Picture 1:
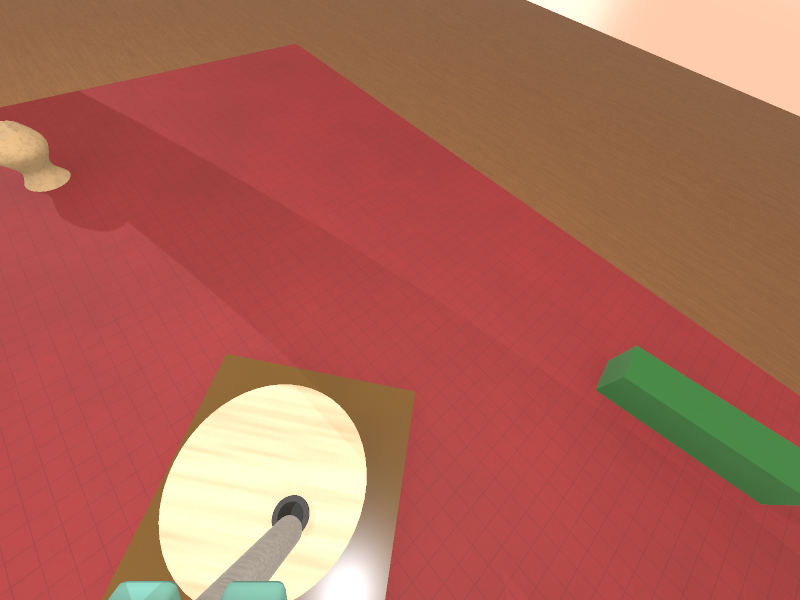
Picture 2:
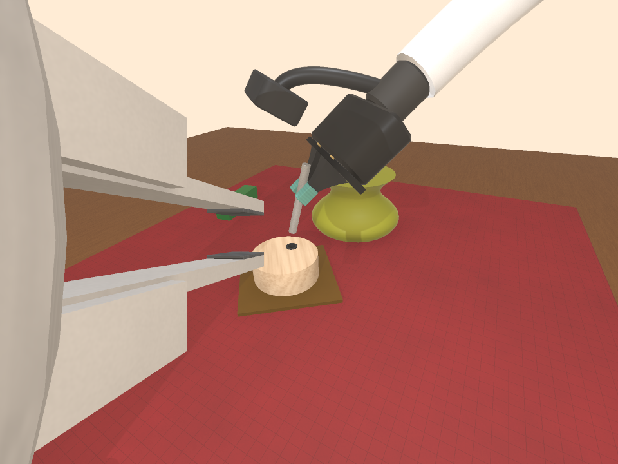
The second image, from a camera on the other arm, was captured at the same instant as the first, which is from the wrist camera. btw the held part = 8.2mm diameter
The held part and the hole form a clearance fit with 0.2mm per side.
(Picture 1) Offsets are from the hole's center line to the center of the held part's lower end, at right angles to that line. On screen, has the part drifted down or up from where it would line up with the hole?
Down
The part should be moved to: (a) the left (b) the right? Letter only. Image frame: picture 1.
a
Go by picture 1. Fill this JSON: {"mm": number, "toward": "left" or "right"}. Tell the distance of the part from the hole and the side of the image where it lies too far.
{"mm": 3, "toward": "right"}
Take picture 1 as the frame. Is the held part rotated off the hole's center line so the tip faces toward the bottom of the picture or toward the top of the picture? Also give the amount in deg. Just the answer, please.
13 degrees up
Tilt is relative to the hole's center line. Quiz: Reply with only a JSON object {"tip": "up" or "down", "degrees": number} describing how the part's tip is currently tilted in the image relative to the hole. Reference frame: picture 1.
{"tip": "up", "degrees": 13}
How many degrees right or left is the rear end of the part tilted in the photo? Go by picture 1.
5° left.
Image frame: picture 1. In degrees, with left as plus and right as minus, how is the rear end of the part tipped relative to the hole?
+5°
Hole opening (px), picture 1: [290, 516]
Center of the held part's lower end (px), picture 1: [288, 531]
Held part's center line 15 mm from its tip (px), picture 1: [267, 554]
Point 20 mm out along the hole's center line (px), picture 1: [276, 520]
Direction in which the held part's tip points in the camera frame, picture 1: [0.00, 0.32, 0.95]
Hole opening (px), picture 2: [291, 245]
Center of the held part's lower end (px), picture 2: [292, 231]
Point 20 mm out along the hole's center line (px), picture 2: [290, 229]
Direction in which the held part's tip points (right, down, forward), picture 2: [-0.20, 0.84, 0.51]
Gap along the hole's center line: 15 mm
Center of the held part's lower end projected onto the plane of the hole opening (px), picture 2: [293, 244]
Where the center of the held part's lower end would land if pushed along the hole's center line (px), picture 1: [297, 526]
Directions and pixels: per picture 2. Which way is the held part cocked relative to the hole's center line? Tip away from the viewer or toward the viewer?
Away
